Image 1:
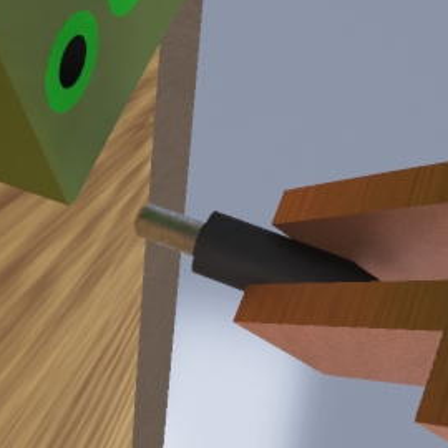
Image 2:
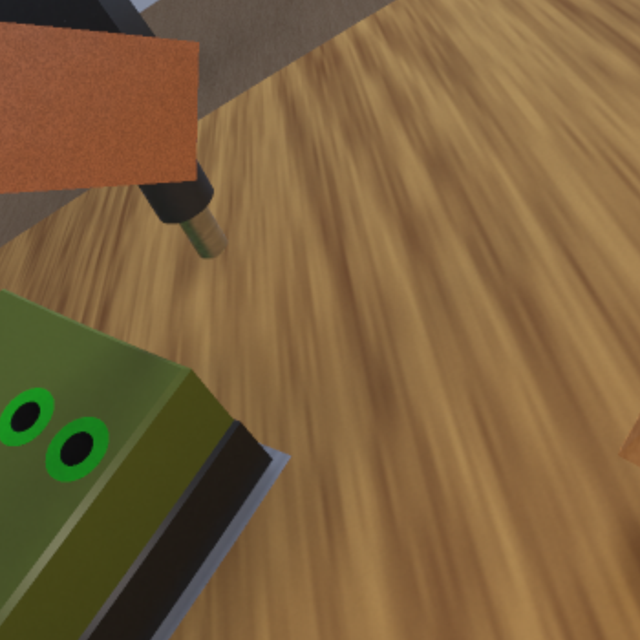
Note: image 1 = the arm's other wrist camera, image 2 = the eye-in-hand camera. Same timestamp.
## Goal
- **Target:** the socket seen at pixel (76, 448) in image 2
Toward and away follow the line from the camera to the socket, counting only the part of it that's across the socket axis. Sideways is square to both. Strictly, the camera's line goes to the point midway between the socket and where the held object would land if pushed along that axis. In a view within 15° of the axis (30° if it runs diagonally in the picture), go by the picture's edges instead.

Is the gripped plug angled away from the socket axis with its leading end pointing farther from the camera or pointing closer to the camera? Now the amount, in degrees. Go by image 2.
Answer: 0 deg
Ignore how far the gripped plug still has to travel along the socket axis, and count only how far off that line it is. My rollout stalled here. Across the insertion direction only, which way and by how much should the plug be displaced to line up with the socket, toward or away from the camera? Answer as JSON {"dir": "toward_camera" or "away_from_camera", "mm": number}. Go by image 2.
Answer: {"dir": "toward_camera", "mm": 14}
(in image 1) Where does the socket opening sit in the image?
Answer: [72, 61]
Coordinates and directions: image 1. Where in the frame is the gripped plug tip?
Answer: [139, 218]
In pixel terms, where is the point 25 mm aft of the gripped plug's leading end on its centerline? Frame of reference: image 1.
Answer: [290, 273]
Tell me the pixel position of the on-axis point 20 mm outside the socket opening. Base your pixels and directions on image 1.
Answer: [244, 111]
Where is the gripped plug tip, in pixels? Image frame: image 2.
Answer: [214, 250]
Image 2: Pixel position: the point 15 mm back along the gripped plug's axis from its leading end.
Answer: [174, 183]
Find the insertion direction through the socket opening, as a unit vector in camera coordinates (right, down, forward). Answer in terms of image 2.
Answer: [0.32, 0.77, 0.55]
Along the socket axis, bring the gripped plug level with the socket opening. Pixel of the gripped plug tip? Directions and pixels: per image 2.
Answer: [220, 258]
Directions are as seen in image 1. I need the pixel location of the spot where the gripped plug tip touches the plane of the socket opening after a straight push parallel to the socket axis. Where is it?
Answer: [128, 214]
